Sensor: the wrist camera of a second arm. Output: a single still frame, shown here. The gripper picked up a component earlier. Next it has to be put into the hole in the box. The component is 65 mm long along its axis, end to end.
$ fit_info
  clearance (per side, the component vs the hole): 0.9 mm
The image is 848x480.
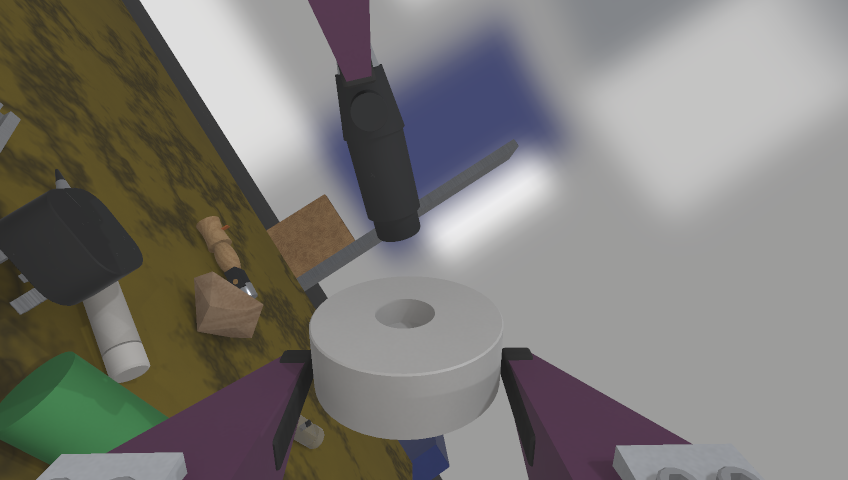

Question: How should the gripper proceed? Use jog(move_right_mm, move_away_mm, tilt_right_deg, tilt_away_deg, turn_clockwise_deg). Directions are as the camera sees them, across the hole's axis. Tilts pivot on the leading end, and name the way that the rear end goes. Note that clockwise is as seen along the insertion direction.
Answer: jog(1.1, -25.9, 12, 5, 0)

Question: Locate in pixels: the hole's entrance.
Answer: (405, 312)

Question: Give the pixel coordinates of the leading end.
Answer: (399, 232)

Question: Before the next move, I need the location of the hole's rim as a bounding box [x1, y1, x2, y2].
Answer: [374, 298, 434, 328]

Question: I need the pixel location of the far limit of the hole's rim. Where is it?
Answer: (404, 298)

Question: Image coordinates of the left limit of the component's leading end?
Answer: (378, 236)

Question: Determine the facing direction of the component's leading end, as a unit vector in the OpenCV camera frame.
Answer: [0.20, 0.89, 0.42]

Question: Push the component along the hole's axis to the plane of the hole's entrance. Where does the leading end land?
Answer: (400, 270)
